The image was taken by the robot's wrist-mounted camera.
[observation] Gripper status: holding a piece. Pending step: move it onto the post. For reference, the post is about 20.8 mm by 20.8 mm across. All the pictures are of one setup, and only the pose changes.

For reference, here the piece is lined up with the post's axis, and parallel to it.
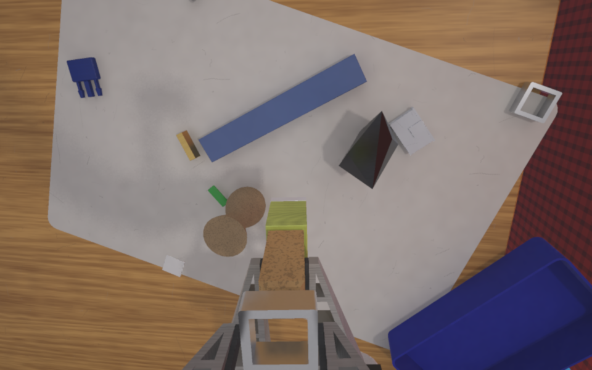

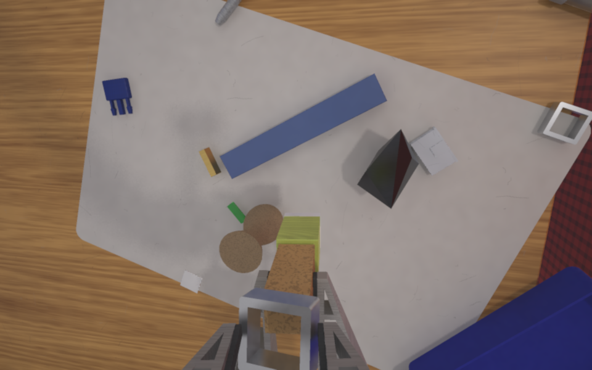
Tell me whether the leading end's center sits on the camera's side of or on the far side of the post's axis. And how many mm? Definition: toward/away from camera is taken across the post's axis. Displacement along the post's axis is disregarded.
0.0 mm
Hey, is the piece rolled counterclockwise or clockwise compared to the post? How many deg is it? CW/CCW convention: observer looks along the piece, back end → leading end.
0°
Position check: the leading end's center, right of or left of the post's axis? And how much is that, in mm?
0.0 mm
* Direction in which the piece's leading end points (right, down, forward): [0.34, -0.02, 0.94]
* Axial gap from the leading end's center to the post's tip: 6.9 mm

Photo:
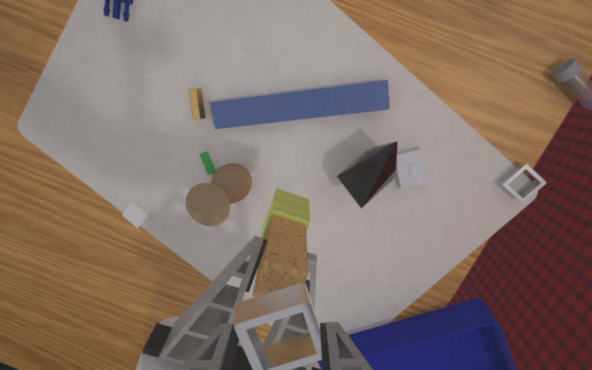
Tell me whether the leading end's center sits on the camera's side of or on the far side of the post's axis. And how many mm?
4.1 mm to the far side
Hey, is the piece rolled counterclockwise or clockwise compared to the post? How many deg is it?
35° counterclockwise
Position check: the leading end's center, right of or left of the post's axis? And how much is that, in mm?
1.6 mm right
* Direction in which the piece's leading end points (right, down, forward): [-0.12, -0.35, 0.93]
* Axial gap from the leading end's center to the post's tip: 16.7 mm

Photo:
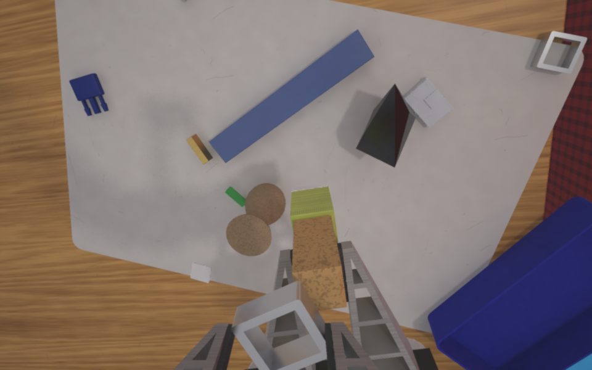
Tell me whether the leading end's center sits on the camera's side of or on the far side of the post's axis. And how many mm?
10.9 mm to the far side
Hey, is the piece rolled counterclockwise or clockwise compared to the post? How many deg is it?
18° counterclockwise
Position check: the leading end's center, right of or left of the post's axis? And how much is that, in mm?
15.3 mm left
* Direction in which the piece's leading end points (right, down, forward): [0.01, -0.32, 0.95]
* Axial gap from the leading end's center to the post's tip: 3.5 mm

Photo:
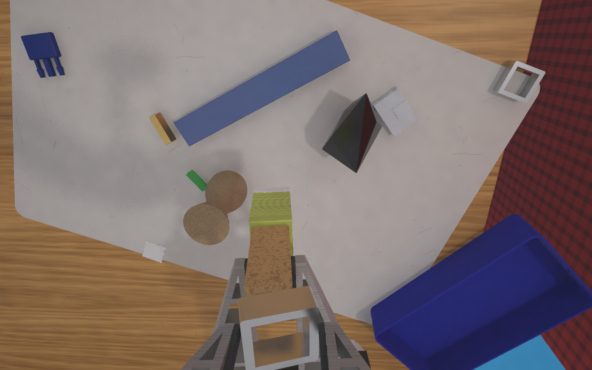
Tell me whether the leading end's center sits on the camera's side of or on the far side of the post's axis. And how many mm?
0.3 mm to the camera's side
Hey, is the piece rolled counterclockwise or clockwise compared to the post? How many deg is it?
0°
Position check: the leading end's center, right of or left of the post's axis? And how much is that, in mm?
3.1 mm right
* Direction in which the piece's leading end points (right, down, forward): [-0.22, -0.42, 0.88]
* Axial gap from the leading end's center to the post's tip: 6.4 mm

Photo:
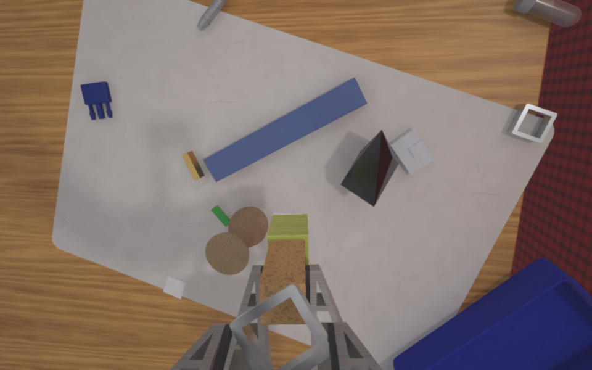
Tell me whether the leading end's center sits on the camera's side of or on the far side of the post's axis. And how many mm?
2.8 mm to the far side
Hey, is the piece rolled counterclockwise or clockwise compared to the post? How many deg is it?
31° counterclockwise
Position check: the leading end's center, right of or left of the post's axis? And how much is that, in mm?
1.6 mm right
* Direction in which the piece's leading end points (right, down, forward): [0.07, 0.18, 0.98]
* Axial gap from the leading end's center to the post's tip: 12.5 mm

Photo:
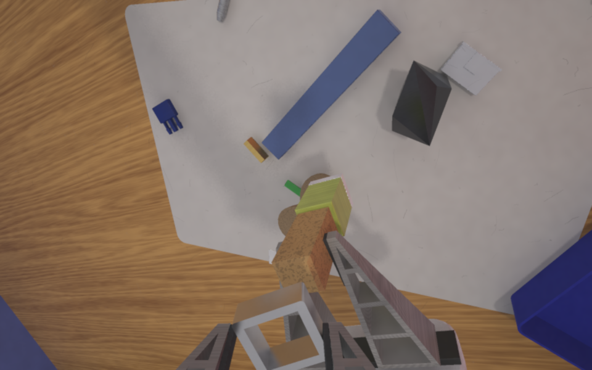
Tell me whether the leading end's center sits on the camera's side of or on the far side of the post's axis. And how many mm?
1.5 mm to the far side
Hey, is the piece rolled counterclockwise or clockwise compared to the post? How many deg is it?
1° counterclockwise
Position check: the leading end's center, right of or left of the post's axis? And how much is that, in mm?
1.2 mm right
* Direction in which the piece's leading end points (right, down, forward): [0.01, -0.32, 0.95]
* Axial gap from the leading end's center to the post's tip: 24.5 mm

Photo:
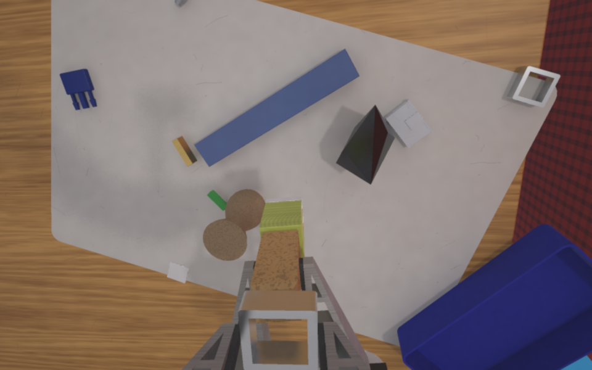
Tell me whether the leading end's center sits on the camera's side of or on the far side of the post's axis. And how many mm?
0.7 mm to the far side
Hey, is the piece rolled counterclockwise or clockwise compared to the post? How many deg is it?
3° clockwise
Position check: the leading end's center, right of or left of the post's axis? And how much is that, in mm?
3.0 mm right
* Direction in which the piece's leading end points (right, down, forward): [0.05, -0.33, 0.94]
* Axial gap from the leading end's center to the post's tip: 7.8 mm
